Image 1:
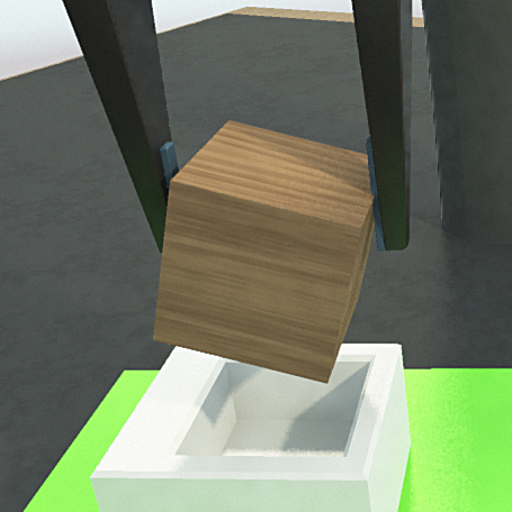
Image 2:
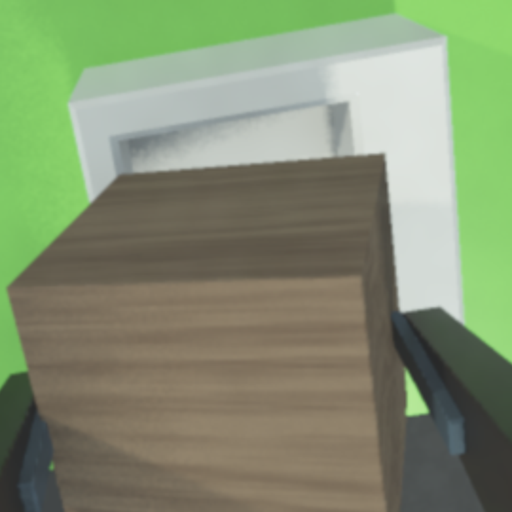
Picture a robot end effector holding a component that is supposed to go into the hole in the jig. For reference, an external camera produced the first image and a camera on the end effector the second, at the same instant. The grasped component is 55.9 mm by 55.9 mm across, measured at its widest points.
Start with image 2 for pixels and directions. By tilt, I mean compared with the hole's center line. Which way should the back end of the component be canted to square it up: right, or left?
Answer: It should be canted right.

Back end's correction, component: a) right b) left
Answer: a
